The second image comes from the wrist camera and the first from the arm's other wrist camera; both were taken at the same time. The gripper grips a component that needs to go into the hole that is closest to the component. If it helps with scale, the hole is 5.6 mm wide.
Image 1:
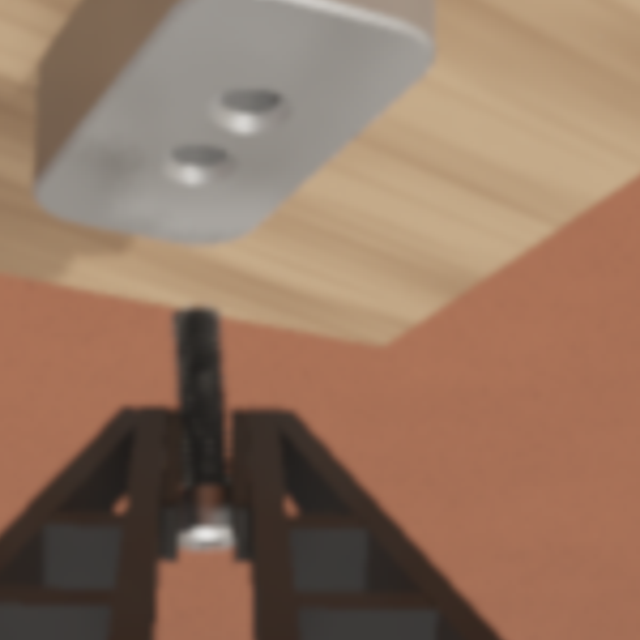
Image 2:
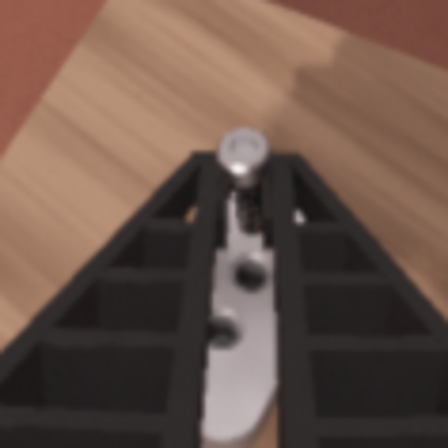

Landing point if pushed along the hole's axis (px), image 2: [251, 257]
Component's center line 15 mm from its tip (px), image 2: [246, 175]
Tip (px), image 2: [252, 224]

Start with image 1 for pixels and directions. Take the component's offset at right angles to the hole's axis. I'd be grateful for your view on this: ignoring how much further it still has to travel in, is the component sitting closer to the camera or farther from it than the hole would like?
farther

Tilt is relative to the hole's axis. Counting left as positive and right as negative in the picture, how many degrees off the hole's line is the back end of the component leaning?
-4°

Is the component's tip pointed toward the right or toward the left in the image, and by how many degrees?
Toward the left, 4°
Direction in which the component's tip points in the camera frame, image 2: [0.08, 0.60, 0.80]
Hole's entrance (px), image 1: [198, 164]

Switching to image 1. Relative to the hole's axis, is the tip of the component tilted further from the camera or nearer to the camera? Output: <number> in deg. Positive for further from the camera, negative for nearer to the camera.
-6

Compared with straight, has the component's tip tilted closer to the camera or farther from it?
Closer to the camera.
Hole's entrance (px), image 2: [251, 272]
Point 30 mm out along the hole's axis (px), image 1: [194, 456]
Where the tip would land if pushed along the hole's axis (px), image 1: [197, 178]
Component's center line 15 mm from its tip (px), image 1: [205, 464]
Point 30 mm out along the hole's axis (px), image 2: [253, 199]
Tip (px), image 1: [195, 312]

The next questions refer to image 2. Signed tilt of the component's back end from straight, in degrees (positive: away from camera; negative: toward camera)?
+6°

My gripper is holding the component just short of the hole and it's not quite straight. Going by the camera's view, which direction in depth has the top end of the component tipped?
Away from the camera

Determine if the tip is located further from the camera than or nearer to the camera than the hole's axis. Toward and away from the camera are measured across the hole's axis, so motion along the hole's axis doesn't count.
Further

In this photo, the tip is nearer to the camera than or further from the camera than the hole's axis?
Further
